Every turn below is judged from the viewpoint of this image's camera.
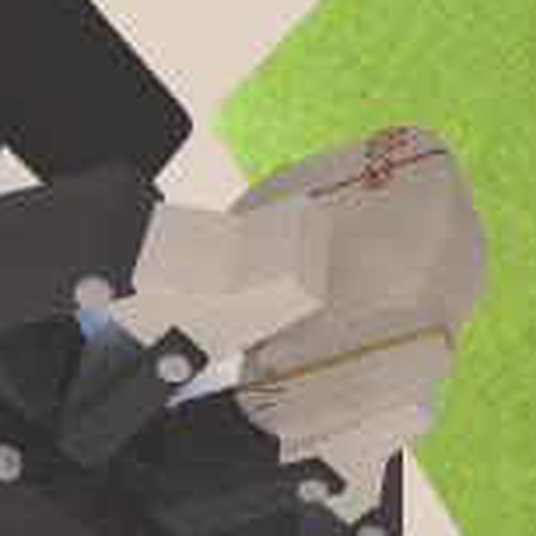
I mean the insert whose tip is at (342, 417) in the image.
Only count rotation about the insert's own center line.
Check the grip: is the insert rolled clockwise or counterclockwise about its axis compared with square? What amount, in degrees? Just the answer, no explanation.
14° clockwise

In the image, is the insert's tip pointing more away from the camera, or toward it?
toward

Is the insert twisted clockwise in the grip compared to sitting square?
yes
